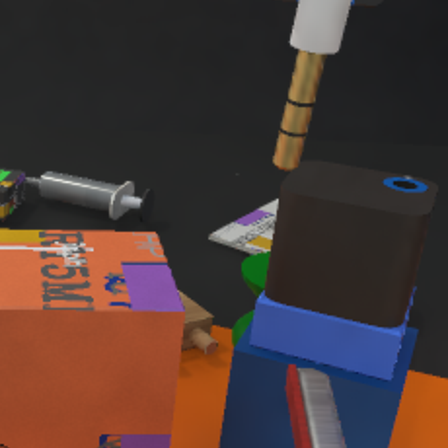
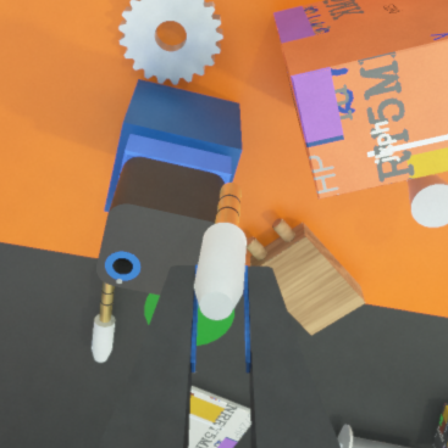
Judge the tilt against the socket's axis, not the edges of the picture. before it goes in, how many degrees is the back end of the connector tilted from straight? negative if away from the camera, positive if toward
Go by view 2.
+4°
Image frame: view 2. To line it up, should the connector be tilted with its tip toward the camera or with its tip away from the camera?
Tilt it 4° with its tip toward the camera.
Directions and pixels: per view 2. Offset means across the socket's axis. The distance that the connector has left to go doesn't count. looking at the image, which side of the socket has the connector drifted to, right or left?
right
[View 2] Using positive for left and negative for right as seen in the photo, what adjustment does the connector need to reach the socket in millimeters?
+31 mm
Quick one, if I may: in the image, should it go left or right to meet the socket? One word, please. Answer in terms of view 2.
left
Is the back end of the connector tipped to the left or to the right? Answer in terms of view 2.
left
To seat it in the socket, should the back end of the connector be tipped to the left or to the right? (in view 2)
right
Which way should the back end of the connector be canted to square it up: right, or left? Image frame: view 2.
It should be canted right.
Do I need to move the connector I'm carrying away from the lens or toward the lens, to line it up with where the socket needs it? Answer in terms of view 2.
I need to move it away from the lens.
